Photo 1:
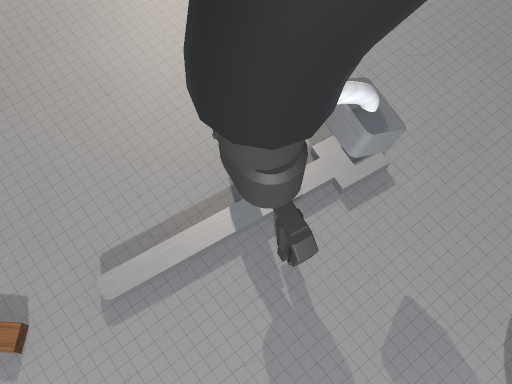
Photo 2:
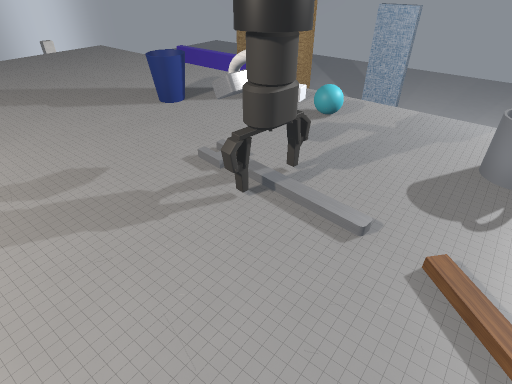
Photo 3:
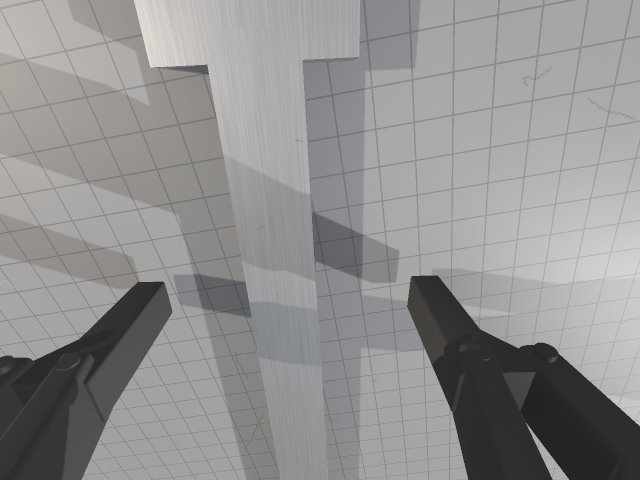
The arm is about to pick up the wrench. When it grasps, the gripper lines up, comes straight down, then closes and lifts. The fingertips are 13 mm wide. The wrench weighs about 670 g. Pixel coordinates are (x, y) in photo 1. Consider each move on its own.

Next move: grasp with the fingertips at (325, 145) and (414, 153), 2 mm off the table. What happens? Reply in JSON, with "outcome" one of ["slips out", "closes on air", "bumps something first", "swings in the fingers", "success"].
{"outcome": "bumps something first"}

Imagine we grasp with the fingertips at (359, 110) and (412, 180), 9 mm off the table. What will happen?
The fingers miss it, and close on air.

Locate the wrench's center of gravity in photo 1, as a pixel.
(258, 207)

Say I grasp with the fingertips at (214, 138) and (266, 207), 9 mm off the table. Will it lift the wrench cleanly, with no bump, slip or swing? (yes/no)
no

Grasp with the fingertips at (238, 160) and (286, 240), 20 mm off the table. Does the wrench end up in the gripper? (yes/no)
no

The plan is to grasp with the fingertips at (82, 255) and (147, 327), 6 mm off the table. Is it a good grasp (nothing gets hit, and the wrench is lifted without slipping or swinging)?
No.

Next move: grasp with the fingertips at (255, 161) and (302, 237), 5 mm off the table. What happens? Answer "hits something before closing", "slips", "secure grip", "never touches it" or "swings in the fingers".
secure grip
